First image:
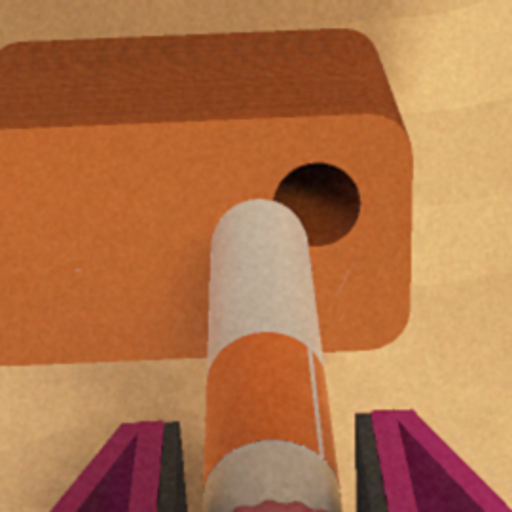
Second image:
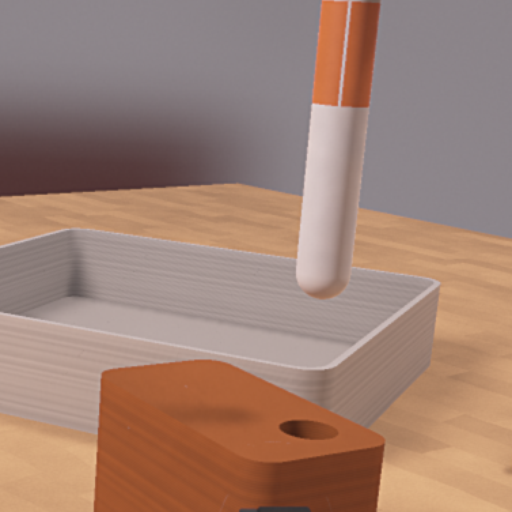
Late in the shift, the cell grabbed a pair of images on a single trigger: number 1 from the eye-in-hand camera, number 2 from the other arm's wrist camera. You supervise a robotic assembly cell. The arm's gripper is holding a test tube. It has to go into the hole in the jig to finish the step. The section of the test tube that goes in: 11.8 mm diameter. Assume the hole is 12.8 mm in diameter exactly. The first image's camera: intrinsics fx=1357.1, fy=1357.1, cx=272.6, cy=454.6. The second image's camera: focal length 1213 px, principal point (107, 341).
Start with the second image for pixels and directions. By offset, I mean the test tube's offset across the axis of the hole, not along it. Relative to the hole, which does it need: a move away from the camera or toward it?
toward
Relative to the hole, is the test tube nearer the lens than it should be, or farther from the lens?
Farther
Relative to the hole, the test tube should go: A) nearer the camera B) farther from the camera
A
